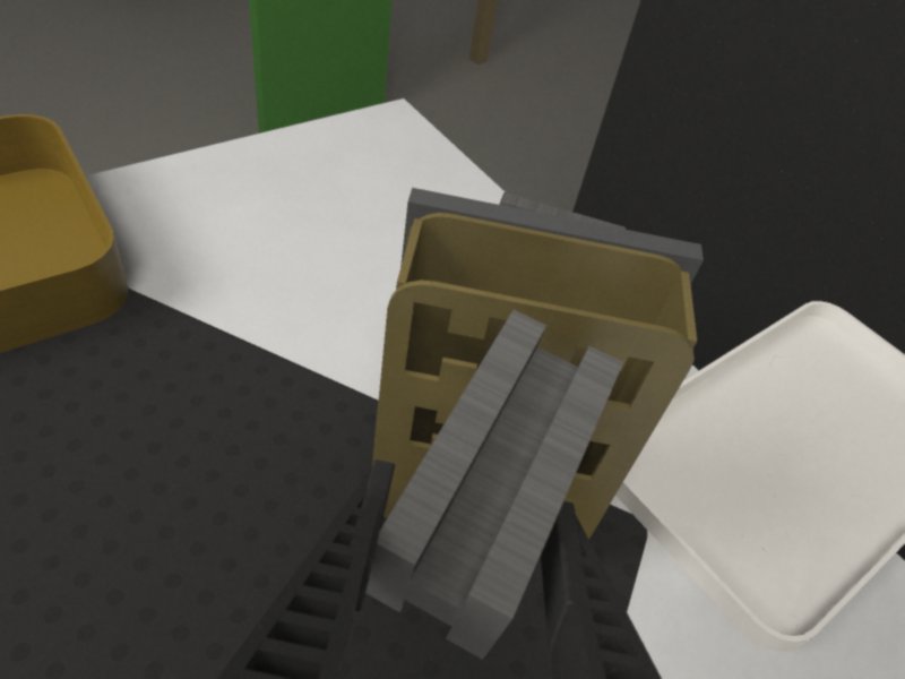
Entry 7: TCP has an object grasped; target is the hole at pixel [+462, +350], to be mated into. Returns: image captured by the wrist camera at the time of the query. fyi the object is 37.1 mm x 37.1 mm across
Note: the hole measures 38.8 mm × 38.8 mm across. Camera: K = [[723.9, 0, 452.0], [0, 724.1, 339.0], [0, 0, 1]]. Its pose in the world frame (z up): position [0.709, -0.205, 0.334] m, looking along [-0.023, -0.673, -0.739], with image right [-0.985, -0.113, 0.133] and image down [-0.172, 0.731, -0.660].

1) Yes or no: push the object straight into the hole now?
No. Swing the object's rear end 18 deg to the right, pivoting on its leading end. Turn it 2 deg anticlockwise, as seen from its rear end. Shift the object 30.9 mm to the left and 10.8 mm away from the viewer. Then slide it straight in.
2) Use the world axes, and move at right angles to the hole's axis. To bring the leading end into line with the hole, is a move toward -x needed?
no
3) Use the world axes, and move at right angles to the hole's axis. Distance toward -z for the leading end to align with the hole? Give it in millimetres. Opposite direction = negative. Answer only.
14.0
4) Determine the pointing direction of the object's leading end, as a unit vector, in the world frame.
[-0.33, -0.94, 0.06]
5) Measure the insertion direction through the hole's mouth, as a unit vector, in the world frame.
[-0.03, -1.00, 0.00]
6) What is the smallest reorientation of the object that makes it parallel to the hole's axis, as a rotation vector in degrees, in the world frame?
[3, 0, 18]
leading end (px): (551, 370)
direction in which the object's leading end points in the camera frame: [0.44, -0.67, 0.60]
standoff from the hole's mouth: 13.1 mm
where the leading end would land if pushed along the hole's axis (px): (553, 341)
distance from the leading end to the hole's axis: 32.7 mm
